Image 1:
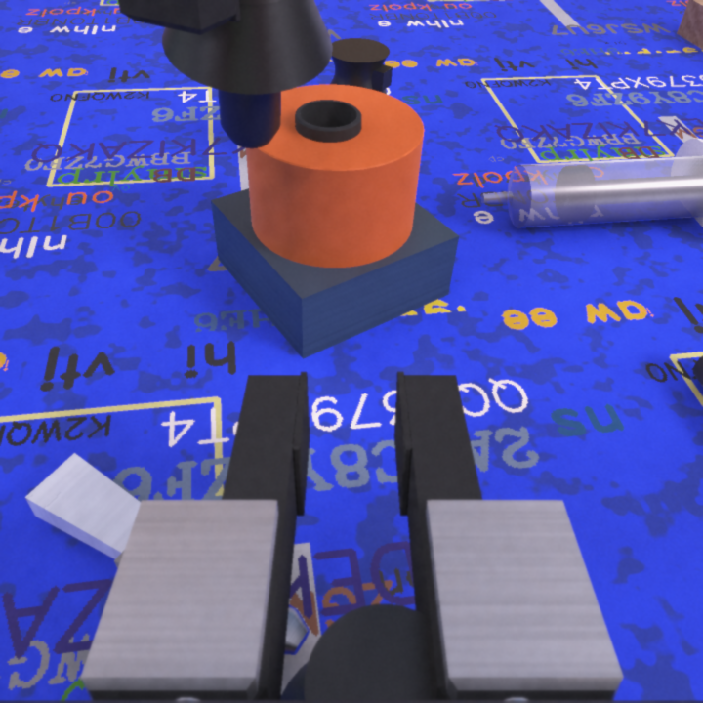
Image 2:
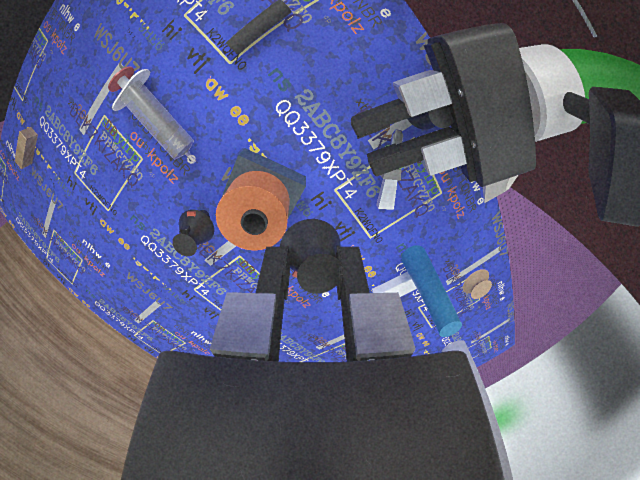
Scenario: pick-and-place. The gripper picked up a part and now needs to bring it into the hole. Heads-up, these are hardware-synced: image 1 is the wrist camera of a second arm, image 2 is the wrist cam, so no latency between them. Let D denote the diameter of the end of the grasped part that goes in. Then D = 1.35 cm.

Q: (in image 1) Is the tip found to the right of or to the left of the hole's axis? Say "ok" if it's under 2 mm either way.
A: left
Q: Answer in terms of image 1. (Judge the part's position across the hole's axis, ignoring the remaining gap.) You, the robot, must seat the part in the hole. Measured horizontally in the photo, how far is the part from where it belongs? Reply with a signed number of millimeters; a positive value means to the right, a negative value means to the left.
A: -19.3 mm
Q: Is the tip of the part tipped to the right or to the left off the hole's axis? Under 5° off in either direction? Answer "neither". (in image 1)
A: neither
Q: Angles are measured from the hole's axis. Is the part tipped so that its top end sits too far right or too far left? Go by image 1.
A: right
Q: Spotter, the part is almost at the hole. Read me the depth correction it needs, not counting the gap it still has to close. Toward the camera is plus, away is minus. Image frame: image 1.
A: -27.6 mm
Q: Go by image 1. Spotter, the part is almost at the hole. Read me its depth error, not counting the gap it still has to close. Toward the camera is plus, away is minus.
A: +27.6 mm
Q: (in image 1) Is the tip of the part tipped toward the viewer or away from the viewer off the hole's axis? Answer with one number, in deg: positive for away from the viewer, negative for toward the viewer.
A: 11
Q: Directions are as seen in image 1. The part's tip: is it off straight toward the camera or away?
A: Away, by 11°.
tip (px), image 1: (250, 134)
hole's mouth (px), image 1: (328, 113)
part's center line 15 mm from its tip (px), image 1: (249, 75)
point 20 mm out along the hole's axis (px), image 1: (329, 36)
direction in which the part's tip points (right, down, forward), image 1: [-0.11, 0.55, 0.83]
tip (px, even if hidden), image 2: (304, 231)
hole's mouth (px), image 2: (253, 223)
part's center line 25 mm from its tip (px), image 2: (311, 249)
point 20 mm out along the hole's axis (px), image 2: (248, 240)
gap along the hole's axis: 8.4 mm
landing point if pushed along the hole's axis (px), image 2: (304, 225)
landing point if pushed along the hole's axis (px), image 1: (253, 167)
